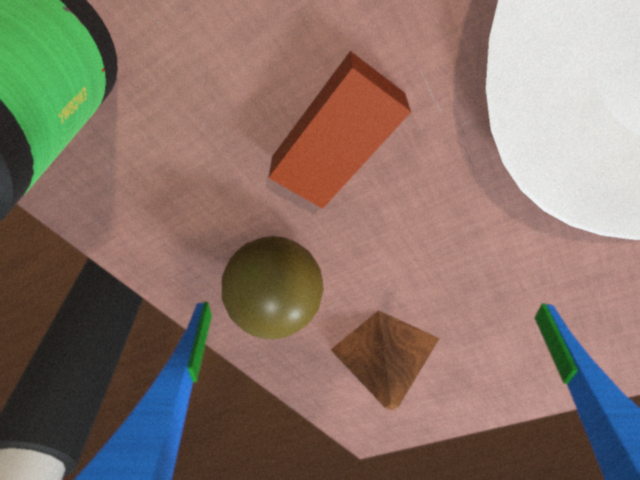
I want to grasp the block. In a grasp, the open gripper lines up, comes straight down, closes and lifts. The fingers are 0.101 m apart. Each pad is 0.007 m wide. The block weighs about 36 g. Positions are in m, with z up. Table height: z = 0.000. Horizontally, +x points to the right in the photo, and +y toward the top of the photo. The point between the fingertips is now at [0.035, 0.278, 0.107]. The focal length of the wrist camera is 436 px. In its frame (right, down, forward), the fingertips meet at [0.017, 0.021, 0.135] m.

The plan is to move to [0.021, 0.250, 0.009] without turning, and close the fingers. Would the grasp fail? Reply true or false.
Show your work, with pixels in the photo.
Open fingertips: [228, 193] and [422, 194]
Their height above the table: 0.009 m
Way in: clear.
The fingers overlap it by 0.011 m from their tips.
They meet a corner or a slope.
That's too steep for friction to hold.
Answer: true

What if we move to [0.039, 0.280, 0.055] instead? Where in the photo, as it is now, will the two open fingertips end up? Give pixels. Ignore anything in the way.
[244, 201] and [500, 202]

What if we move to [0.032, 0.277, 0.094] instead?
[210, 281] and [512, 282]

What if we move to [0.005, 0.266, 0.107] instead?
[125, 332] and [433, 333]
